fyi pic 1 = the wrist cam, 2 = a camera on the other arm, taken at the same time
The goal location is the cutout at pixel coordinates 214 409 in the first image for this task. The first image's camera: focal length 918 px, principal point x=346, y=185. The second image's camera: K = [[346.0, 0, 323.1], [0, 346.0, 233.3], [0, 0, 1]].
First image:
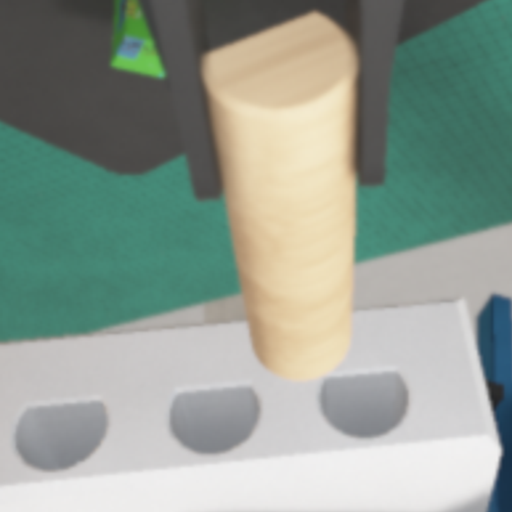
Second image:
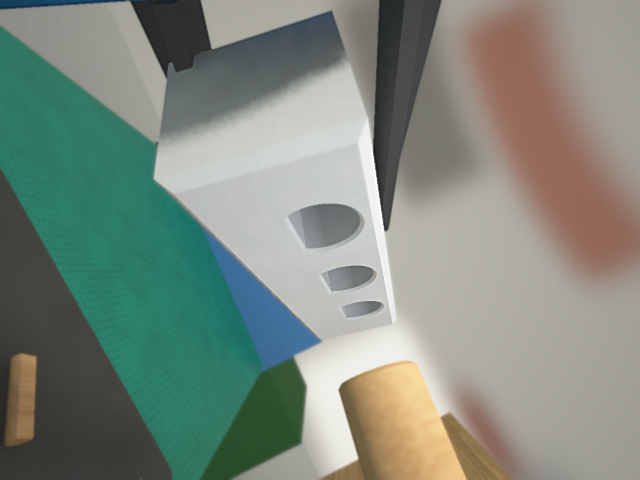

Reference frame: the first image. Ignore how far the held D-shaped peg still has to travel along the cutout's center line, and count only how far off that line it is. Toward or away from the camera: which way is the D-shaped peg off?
Toward the camera
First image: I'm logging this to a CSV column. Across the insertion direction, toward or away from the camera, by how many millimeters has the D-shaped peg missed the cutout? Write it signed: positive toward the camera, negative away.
5
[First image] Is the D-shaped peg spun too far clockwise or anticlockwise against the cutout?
anticlockwise
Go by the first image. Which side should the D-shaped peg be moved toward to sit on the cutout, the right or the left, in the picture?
left
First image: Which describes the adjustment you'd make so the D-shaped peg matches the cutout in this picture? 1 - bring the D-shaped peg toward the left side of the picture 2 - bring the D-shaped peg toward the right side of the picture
1
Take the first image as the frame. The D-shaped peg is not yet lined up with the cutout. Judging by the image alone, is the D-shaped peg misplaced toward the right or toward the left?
Toward the right
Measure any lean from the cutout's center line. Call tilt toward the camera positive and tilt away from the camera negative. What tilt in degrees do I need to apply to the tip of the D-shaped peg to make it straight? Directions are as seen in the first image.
+8°
